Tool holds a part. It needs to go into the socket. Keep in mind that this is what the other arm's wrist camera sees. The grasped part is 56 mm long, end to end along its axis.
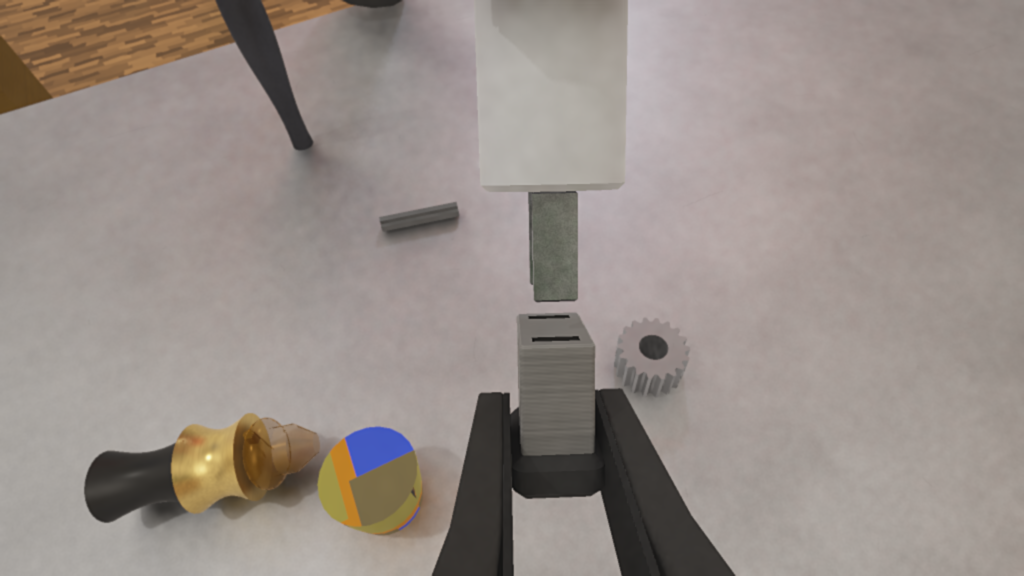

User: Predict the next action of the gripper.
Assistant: It's lined up and straight, so slide it straight in.
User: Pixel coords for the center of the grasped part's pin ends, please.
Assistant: (551,292)
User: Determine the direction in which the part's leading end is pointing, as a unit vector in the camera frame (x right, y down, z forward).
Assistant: [0.02, 0.98, 0.19]
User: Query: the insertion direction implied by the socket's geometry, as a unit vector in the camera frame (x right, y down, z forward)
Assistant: [0.02, 0.98, 0.19]
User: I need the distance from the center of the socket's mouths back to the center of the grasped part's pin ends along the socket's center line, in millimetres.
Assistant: 5.7 mm
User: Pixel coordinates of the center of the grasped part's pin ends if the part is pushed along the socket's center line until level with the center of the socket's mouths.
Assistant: (552,327)
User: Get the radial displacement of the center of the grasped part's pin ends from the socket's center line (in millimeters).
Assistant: 0.0 mm
